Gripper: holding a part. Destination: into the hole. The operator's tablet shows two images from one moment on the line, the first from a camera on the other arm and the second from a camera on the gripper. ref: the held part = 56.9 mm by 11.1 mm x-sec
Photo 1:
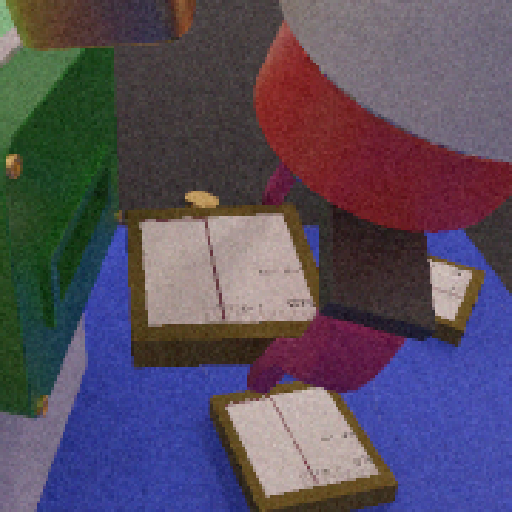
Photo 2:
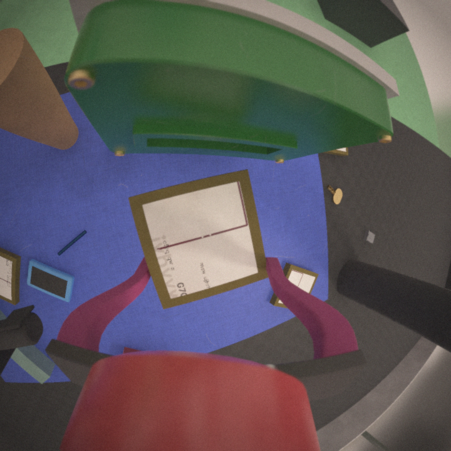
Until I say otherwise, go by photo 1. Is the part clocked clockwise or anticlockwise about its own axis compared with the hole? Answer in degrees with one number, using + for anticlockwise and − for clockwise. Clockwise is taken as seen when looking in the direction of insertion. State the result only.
7

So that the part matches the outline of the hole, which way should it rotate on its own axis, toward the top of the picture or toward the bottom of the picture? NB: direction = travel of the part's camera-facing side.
up

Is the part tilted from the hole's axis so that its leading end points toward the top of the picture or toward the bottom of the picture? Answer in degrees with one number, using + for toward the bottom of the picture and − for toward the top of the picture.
8

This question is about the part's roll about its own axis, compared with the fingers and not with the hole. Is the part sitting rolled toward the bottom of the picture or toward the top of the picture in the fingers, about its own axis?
up

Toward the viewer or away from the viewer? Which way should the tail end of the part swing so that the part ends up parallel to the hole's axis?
toward

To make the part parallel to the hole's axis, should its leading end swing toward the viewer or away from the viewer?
away
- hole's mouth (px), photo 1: (86, 226)
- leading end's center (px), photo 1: (128, 281)
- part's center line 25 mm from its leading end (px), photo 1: (209, 278)
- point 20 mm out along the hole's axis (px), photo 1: (147, 233)
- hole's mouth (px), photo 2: (216, 145)
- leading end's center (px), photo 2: (188, 182)
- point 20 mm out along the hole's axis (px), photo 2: (216, 190)
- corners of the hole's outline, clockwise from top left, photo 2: (146, 137), (282, 149), (267, 154), (146, 146)
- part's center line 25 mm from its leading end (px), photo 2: (200, 232)
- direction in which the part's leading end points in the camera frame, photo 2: [-0.22, -0.96, -0.18]
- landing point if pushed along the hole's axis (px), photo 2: (188, 150)
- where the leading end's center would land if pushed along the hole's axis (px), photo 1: (80, 275)

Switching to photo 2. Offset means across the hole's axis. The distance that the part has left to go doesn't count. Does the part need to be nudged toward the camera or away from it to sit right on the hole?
Toward it
